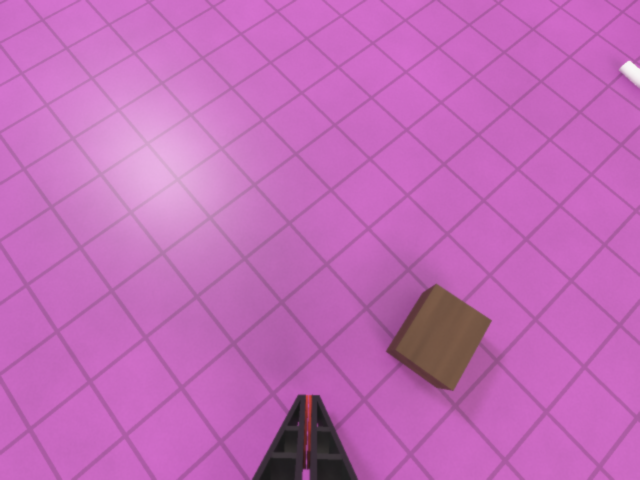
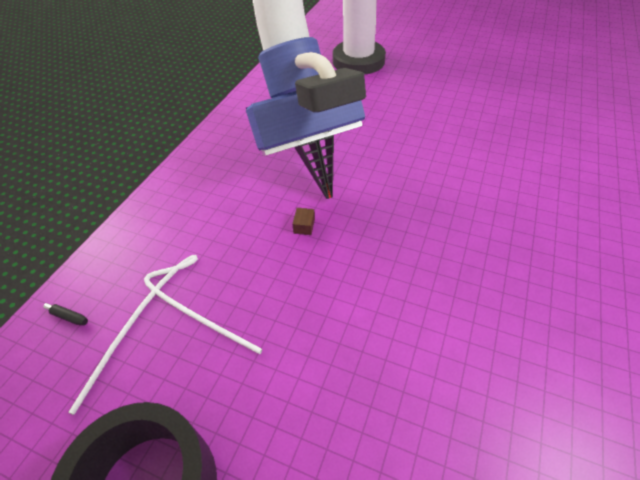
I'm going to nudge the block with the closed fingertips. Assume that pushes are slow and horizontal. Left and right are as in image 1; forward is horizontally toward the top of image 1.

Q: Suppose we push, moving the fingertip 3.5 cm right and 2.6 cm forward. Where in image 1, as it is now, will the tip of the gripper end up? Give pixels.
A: (411, 320)

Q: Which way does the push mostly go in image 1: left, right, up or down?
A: right

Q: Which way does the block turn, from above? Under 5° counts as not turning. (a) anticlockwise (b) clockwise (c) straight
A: b
